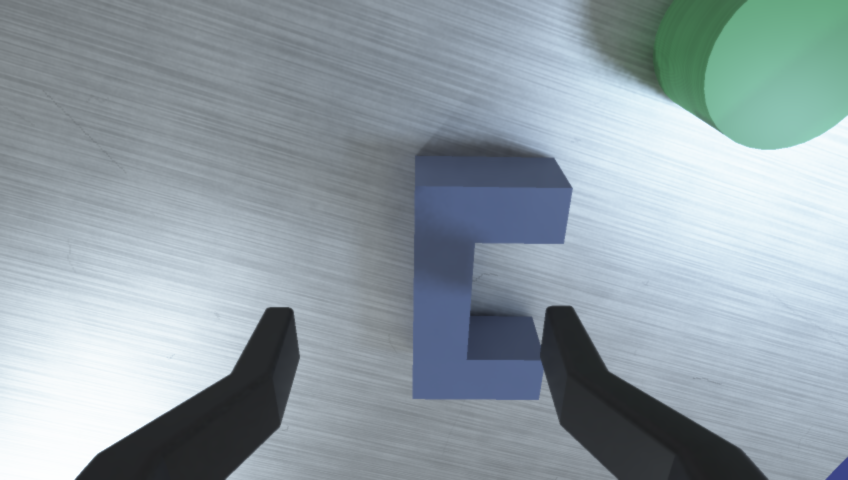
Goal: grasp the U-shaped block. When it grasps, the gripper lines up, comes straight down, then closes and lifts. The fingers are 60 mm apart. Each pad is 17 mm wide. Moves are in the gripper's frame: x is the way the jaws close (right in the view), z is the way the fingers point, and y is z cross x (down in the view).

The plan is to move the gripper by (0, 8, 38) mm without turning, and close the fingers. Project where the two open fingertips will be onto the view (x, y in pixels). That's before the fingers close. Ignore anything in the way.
(321, 277) and (514, 276)

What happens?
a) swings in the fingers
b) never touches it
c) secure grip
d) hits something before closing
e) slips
c

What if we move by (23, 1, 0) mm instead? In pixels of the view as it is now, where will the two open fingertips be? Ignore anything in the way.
(390, 337) and (634, 336)

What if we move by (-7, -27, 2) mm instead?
(253, 234) and (519, 233)
